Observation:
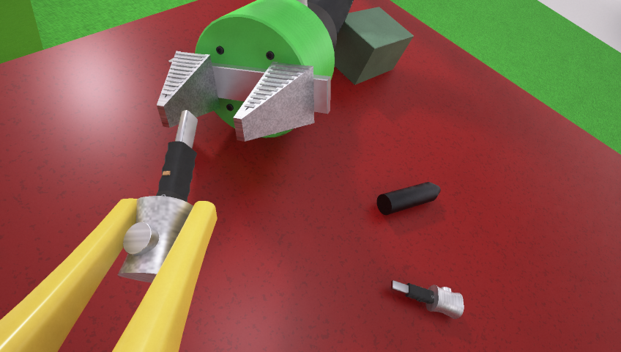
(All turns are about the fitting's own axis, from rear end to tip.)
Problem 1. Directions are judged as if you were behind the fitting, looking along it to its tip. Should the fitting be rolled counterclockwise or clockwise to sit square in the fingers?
Clockwise
